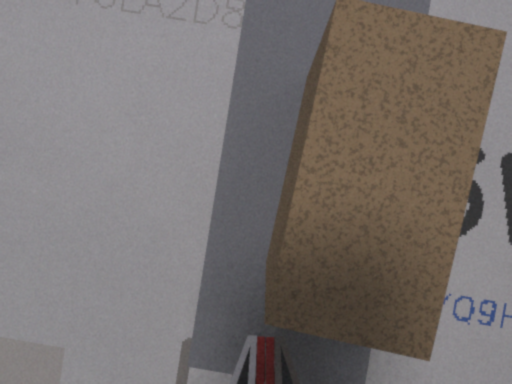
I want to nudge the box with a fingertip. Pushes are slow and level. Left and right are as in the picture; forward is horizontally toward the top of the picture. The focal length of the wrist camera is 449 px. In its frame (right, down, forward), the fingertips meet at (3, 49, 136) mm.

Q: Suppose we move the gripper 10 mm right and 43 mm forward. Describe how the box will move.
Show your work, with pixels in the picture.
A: The push goes from (265, 352) to (298, 210).
In the picture, it goes mostly up.
The center of mass is at (351, 180). Projected to the push's height, it's at (339, 180).
The push's line passes left of the center of mass.
Pushing up, left of the center of mass, turns it clockwise.
Answer: It slides, and turns clockwise by about 10° (seen from above).

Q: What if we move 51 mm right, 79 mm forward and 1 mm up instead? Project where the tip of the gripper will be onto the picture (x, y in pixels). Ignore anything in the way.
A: (438, 87)
